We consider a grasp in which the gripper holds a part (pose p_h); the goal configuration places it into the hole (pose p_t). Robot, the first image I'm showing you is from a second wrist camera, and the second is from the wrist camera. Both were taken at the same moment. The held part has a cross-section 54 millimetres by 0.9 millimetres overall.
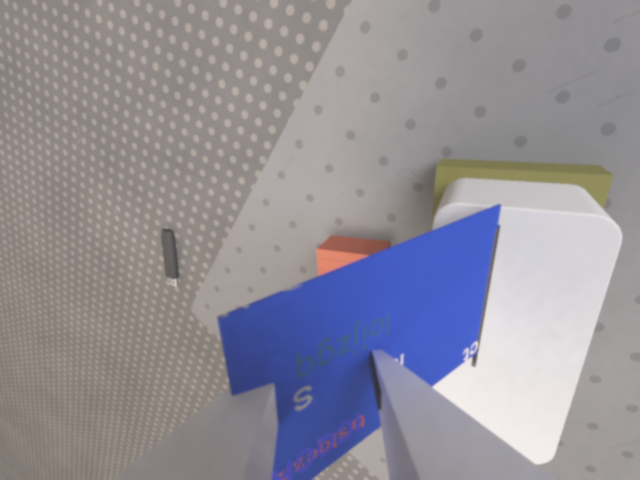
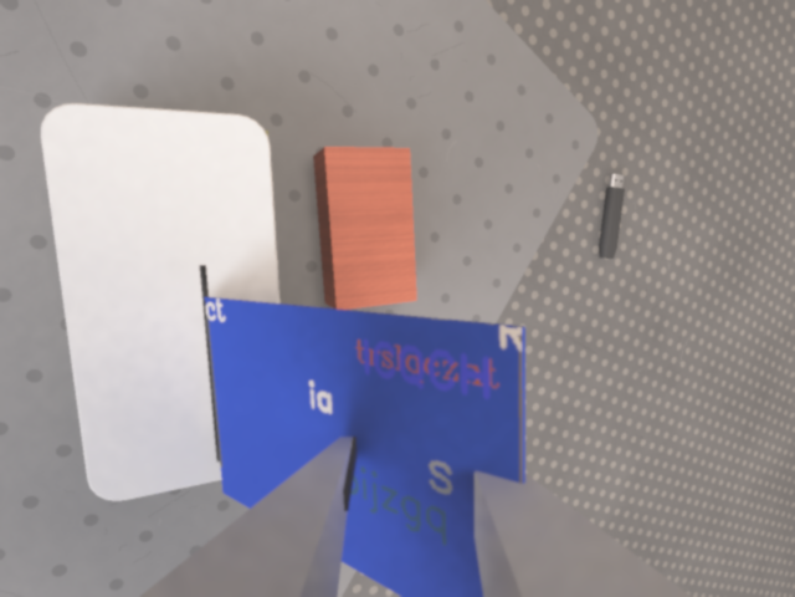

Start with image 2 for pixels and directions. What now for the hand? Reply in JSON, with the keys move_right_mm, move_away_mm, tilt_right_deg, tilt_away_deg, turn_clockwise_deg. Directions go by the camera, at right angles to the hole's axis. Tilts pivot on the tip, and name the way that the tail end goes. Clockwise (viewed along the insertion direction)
{"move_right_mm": -0.9, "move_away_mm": -7.8, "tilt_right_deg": -30, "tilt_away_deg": 4, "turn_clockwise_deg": 0}
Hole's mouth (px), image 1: (484, 301)
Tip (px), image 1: (487, 284)
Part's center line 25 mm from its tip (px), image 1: (438, 314)
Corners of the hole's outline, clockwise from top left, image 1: (494, 226), (500, 226), (476, 366), (471, 364)
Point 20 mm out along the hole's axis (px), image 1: (483, 337)
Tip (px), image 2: (215, 397)
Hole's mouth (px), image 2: (211, 366)
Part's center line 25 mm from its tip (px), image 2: (272, 417)
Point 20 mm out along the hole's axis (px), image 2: (211, 389)
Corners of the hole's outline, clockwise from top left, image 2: (199, 267), (206, 267), (223, 458), (216, 460)
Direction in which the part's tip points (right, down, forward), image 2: [-0.79, -0.05, 0.61]
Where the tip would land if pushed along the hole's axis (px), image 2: (215, 394)
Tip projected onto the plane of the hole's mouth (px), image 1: (487, 281)
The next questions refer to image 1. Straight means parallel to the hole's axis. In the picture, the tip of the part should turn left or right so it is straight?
left
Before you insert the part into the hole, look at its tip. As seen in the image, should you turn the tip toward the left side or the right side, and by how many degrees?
The left side, 29.8 degrees
